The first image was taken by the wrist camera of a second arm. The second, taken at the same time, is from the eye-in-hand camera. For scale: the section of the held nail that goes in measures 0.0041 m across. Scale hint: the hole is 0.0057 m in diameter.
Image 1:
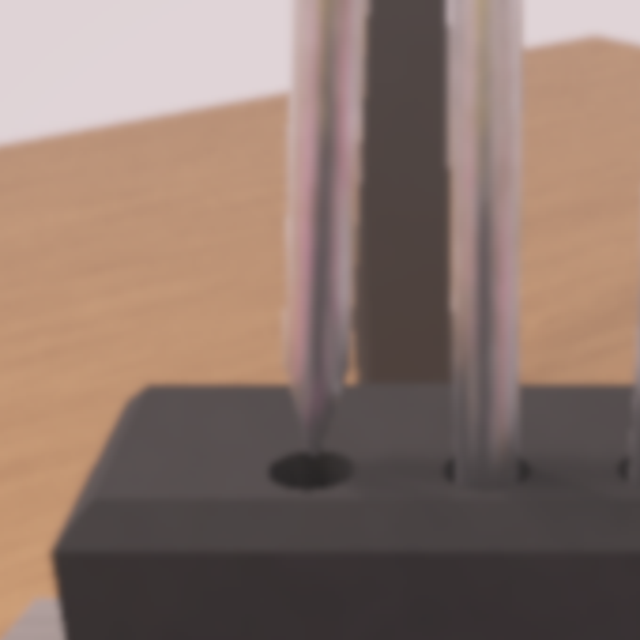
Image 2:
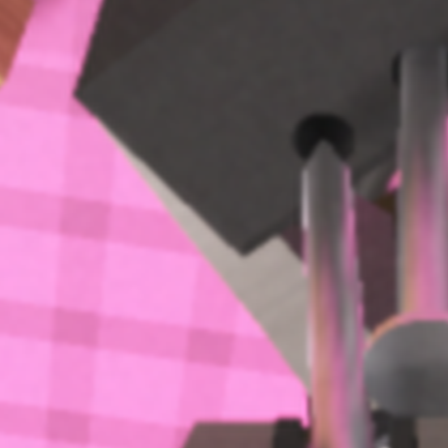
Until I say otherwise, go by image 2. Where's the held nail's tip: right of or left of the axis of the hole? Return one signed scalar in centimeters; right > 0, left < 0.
0.00
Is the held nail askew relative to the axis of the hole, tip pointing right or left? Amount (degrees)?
Left, 4°
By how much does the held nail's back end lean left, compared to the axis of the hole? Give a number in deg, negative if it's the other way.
-4
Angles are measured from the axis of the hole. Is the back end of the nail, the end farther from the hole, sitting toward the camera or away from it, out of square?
Toward the camera
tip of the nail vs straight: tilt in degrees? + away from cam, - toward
+3°
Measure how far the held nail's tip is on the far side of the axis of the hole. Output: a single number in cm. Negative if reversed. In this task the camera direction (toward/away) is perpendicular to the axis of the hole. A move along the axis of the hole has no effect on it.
-0.03
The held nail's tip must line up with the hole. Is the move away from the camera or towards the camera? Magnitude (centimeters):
Away, 0.03 cm
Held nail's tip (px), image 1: [314, 453]
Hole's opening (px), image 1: [311, 470]
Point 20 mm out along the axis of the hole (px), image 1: [290, 160]
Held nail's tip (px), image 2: [323, 143]
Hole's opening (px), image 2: [324, 140]
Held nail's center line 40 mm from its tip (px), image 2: [342, 424]
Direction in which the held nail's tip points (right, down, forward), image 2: [-0.07, -0.59, 0.81]
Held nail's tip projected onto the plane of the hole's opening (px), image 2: [323, 136]
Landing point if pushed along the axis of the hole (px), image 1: [315, 468]
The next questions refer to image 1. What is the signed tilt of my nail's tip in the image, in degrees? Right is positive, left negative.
-5°
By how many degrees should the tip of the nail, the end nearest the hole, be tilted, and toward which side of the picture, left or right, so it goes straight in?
5° to the right
